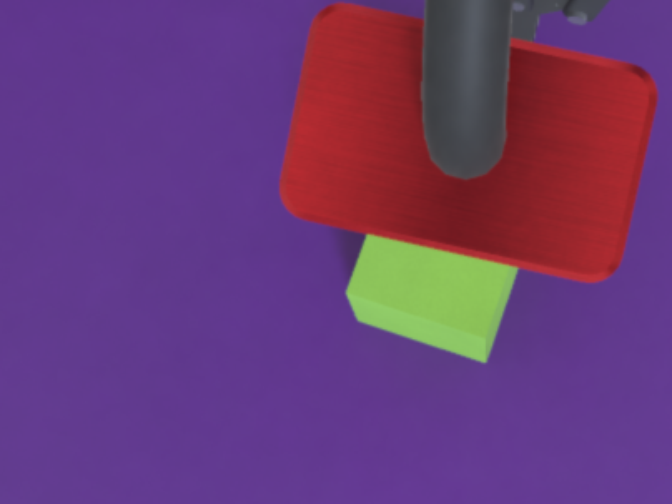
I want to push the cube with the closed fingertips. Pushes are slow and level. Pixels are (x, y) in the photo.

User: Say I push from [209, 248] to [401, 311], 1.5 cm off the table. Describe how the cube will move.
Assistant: It slides, and turns counterclockwise by about 30° (seen from above).
